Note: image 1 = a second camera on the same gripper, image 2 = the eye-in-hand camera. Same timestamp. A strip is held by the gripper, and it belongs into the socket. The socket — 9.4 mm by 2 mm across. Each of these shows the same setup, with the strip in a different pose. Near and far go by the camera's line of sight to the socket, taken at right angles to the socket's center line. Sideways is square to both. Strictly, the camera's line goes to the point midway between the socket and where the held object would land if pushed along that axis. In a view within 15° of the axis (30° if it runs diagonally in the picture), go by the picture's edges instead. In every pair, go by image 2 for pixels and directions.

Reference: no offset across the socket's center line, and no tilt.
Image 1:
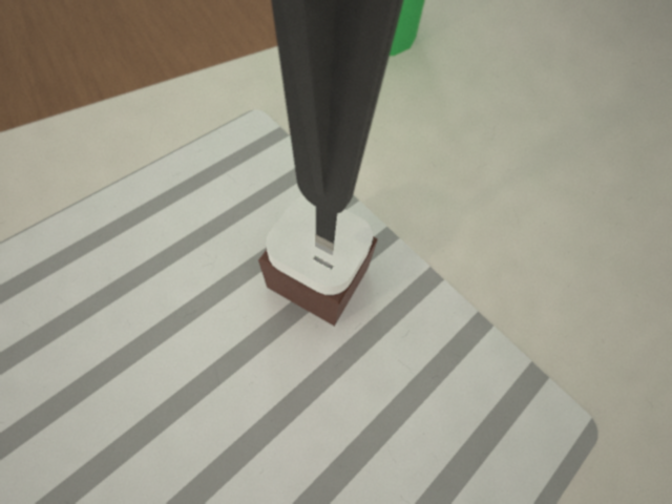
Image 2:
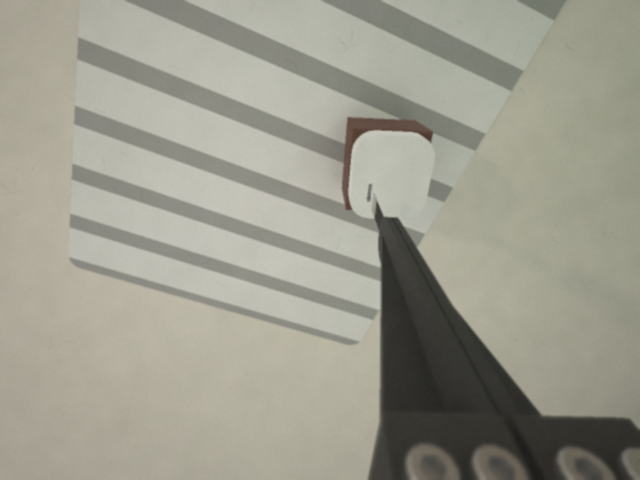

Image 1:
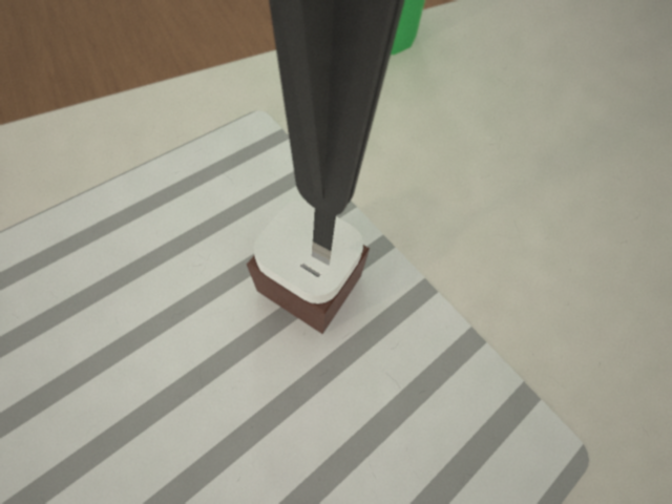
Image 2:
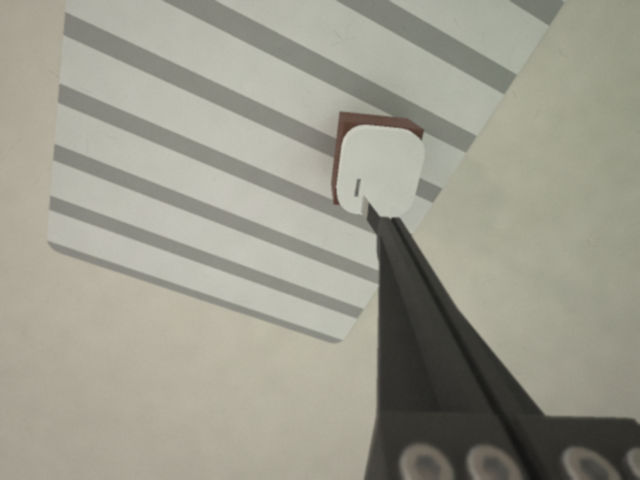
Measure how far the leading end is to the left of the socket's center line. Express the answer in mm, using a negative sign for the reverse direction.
-0.1

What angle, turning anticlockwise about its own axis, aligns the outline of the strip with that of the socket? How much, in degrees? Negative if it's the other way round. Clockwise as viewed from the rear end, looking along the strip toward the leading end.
-1.7
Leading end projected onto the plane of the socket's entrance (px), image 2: (360, 195)

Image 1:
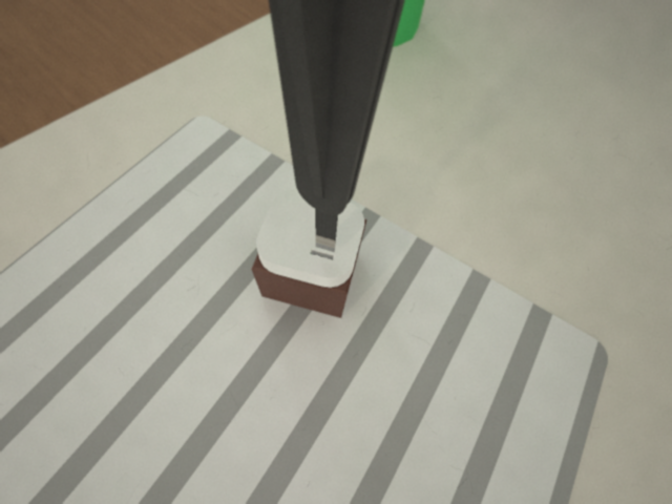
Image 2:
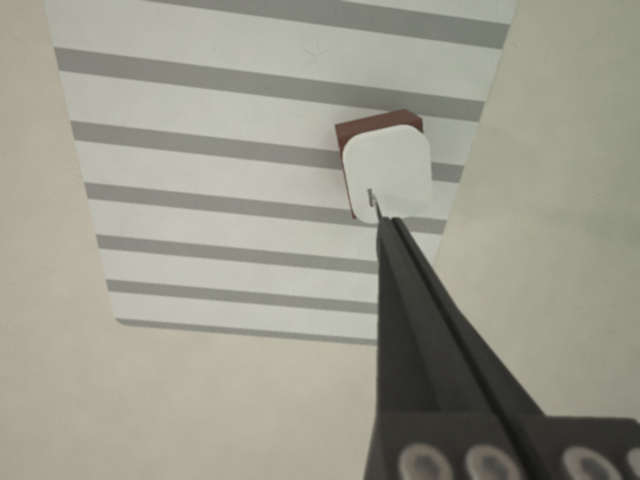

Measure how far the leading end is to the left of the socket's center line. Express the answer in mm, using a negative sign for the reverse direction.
-1.0

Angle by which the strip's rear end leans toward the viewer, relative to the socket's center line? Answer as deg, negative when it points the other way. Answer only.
+0.7

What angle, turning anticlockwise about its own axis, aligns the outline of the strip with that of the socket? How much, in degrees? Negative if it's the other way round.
+2.6
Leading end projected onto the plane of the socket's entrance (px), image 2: (373, 199)
